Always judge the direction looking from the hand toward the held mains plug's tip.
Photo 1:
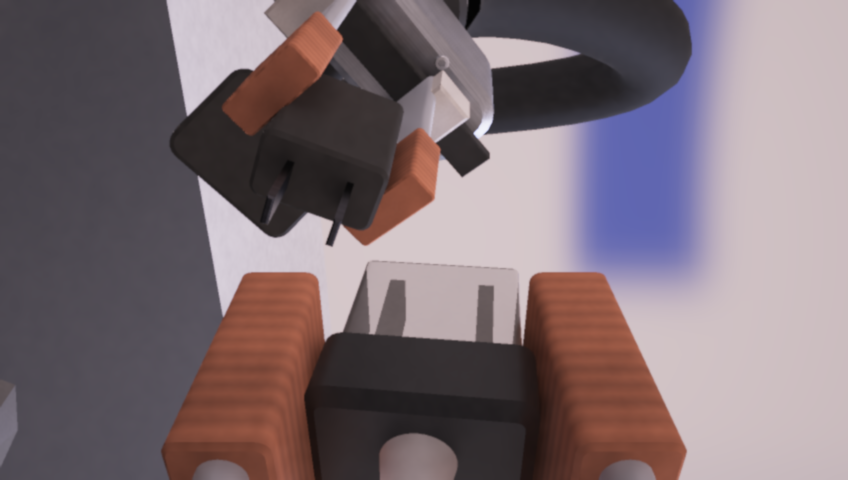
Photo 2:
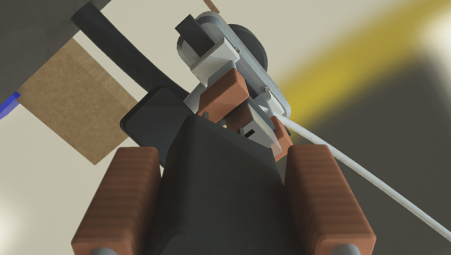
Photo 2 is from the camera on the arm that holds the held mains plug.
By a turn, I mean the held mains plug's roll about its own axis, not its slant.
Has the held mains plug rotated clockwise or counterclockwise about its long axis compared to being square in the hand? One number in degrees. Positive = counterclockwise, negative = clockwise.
-29

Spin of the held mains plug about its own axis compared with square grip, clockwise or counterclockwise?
clockwise

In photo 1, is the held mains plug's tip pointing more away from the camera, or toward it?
toward
